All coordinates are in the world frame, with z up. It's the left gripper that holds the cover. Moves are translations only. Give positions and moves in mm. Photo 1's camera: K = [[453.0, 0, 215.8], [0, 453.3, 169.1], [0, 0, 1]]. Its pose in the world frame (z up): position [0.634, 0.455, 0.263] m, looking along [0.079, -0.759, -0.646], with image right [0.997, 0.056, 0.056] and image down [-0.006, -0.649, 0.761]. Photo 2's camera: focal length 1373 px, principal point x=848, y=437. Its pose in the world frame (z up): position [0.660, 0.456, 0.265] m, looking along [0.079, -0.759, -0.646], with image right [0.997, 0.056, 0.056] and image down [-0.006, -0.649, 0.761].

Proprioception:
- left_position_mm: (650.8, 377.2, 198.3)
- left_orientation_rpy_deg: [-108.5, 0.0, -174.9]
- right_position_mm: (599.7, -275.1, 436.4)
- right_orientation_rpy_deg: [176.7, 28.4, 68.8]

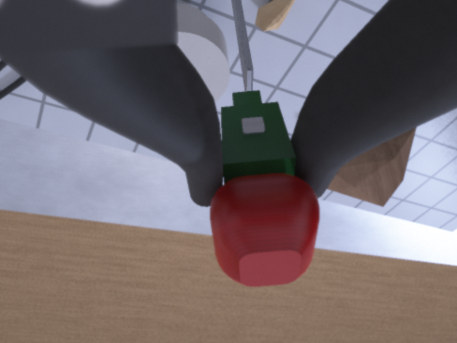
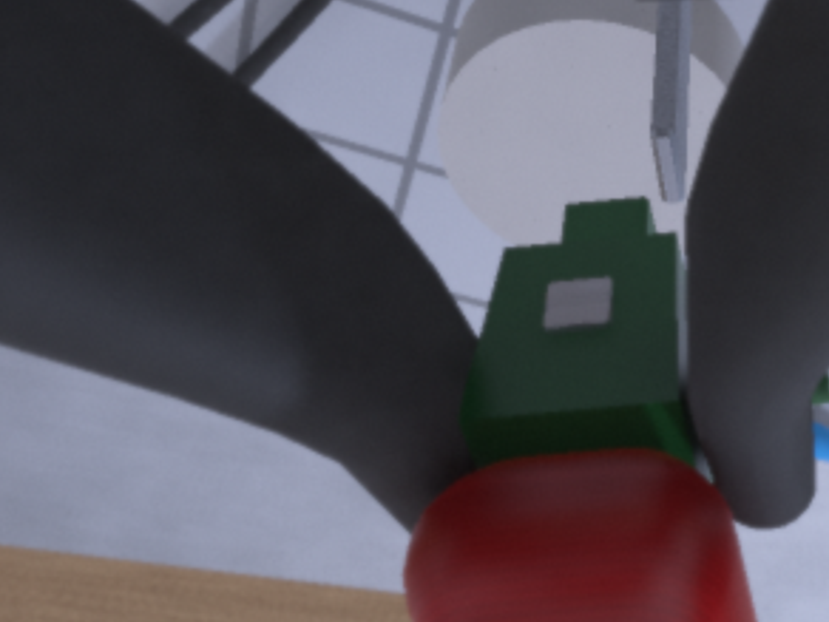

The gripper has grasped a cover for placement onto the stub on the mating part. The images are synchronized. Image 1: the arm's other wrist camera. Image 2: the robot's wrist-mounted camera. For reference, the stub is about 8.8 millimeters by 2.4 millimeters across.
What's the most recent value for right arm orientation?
[176.7, 28.4, 68.8]
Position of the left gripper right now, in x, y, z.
(650.8, 377.2, 198.3)
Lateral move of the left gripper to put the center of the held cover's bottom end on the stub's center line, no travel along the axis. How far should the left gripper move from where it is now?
(3.0, -4.7, 0.0)
